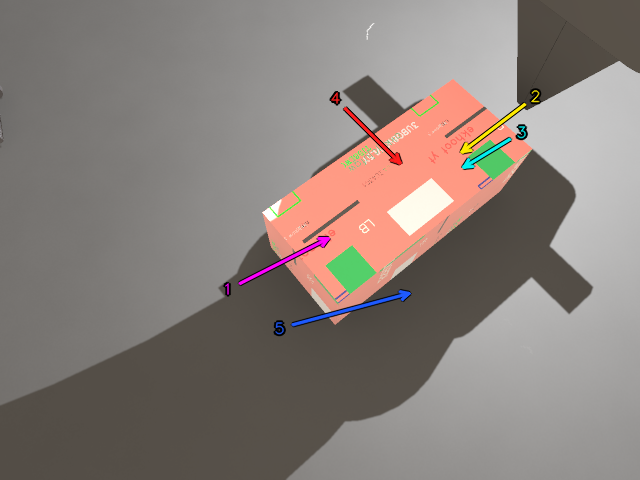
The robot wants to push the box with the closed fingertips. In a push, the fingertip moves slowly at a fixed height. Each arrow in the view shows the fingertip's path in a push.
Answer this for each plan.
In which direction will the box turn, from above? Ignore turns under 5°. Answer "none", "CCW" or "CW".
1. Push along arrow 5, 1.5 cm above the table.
CCW
